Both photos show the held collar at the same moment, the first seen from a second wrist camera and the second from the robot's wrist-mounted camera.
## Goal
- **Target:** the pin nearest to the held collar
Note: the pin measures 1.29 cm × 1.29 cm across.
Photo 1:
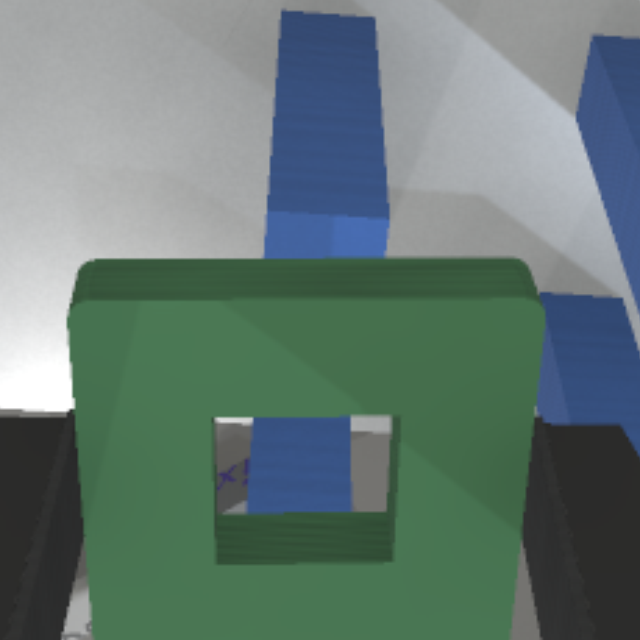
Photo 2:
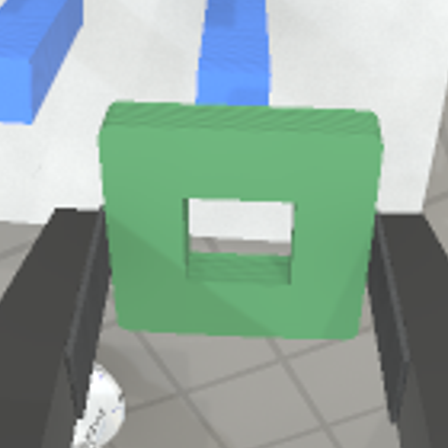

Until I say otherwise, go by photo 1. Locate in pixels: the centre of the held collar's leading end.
(303, 443)
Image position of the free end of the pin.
(323, 266)
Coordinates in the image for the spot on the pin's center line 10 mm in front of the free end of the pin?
(323, 320)
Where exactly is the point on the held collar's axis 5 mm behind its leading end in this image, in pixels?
(305, 478)
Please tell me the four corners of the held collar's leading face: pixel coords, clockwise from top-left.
(75, 257), (532, 255), (496, 601), (102, 608)
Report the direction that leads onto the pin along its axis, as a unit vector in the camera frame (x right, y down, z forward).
[0.00, -0.55, 0.83]
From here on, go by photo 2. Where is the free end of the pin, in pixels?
(231, 106)
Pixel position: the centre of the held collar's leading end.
(240, 214)
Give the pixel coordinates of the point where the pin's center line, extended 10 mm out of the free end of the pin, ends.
(231, 132)
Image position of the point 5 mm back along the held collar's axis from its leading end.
(239, 235)
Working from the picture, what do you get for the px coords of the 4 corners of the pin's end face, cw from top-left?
(197, 70), (271, 75), (264, 140), (193, 135)
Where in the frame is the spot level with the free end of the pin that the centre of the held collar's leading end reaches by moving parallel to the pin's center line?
(241, 117)
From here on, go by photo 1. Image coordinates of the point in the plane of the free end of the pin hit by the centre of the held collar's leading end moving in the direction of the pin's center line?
(307, 249)
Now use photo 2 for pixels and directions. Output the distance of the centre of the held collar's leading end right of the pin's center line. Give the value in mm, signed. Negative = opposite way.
2
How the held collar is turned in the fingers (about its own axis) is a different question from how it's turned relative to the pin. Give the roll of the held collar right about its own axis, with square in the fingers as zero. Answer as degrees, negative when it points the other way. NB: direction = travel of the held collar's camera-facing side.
0
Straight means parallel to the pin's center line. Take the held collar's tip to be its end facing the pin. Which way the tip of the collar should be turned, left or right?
It should be turned to the left.
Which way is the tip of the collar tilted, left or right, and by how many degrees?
Right, 3 degrees
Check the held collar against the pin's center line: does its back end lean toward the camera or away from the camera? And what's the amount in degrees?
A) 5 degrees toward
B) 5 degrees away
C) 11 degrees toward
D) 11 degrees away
B
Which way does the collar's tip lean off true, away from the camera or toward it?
Toward
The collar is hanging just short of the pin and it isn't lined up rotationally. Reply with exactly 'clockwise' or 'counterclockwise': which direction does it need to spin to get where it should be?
clockwise
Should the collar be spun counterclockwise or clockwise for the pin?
Clockwise
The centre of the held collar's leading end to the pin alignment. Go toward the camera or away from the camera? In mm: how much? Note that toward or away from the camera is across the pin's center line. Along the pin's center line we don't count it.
toward, 2 mm
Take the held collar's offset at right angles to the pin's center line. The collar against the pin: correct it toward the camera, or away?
toward the camera
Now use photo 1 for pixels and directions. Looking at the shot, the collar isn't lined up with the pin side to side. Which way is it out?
Left
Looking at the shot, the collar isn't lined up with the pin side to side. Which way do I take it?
Right
